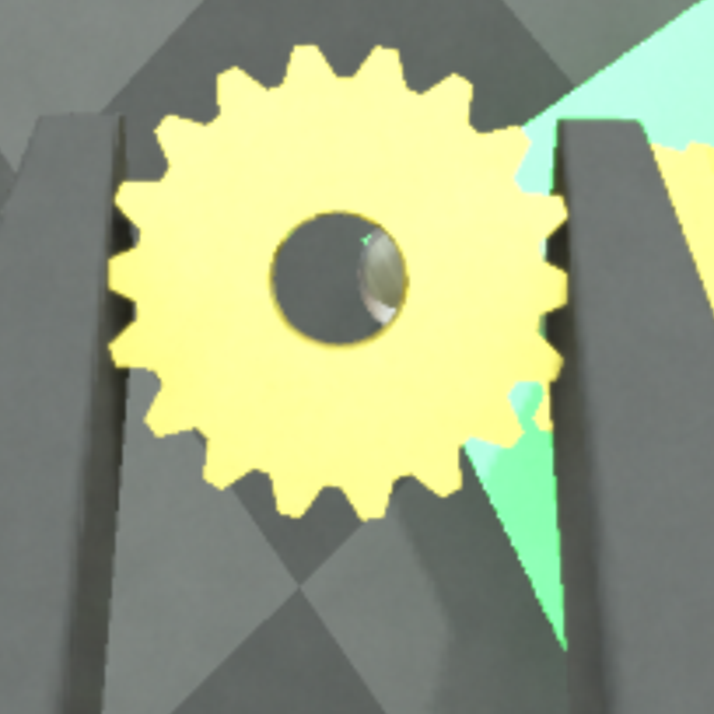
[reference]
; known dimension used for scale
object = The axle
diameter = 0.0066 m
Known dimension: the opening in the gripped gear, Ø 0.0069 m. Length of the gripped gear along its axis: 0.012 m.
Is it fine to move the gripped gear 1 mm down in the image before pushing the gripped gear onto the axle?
No. That move goes the wrong way. Tilt the gripped gear's tail end 32° away from the camera, pivoting on its leading end. Move the gripped gear 1 mm up in the image. Then push it straight on.
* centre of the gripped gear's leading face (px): (338, 278)
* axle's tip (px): (398, 269)
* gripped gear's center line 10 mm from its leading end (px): (338, 280)
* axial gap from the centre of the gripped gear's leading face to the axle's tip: 6 mm
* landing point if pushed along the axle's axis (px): (396, 288)
